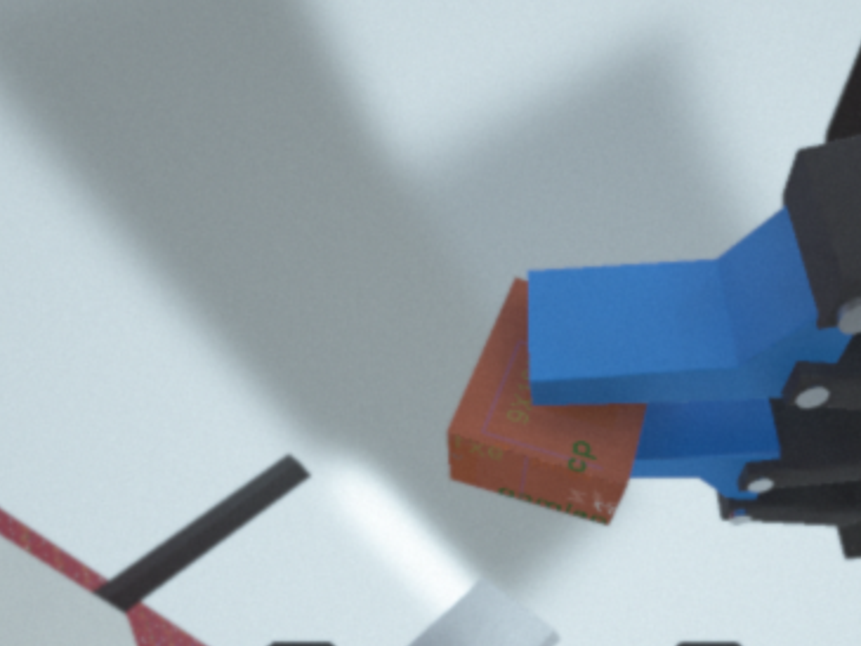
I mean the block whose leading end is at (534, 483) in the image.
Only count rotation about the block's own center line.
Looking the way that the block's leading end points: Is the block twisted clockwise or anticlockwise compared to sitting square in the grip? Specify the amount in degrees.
Anticlockwise, 9°
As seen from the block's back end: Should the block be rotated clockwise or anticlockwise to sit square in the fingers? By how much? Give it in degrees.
Clockwise, 9°
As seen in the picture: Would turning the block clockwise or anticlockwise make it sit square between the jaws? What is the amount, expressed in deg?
Anticlockwise, 9°
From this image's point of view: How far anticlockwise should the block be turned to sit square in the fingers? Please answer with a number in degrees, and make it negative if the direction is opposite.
9
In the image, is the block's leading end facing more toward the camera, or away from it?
Toward
